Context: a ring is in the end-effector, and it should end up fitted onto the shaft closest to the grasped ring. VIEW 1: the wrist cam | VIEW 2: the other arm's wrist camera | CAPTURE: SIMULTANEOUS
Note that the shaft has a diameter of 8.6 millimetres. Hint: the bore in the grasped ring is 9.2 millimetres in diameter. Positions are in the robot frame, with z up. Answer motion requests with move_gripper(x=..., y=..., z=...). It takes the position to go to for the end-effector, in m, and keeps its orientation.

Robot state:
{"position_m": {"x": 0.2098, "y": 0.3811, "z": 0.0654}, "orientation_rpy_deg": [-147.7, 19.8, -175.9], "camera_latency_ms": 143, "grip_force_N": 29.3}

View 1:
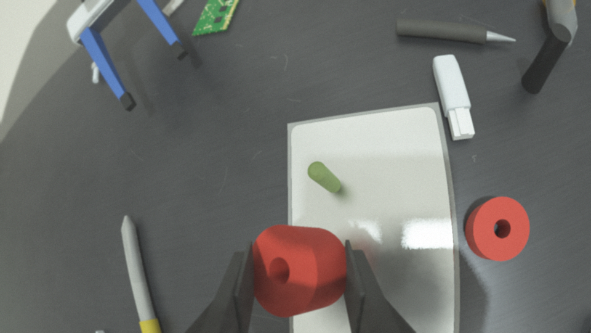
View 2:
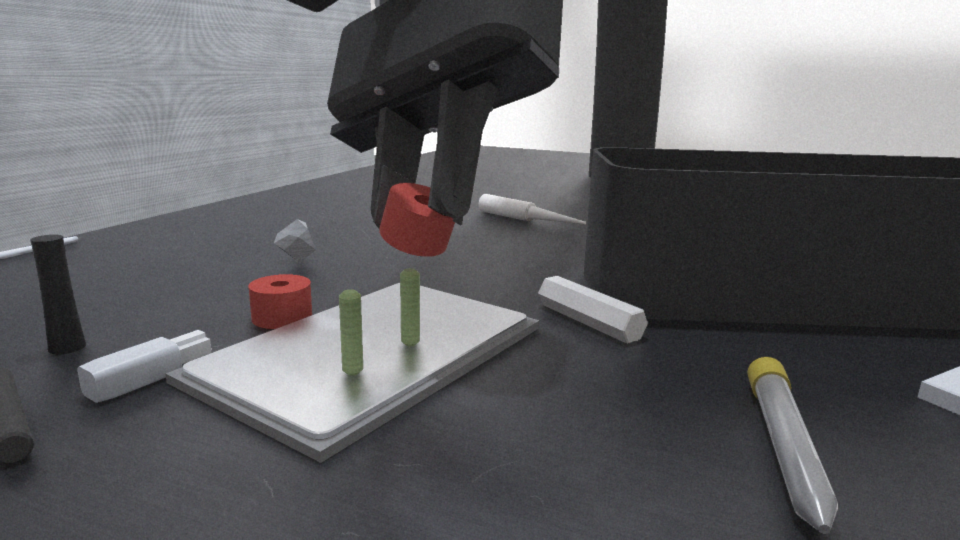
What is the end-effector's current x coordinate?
0.2098 m
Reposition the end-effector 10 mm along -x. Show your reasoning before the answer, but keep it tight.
Now at {"x": 0.2098, "y": 0.3811, "z": 0.0654}
Move by {"x": -0.0100, "y": 0.0000, "z": 0.0000}
x: 0.2098 - 0.0100 = 0.1998
y: 0.3811 + 0.0000 = 0.3811
z: 0.0654 + 0.0000 = 0.0654
Answer: move_gripper(x=0.1998, y=0.3811, z=0.0654)
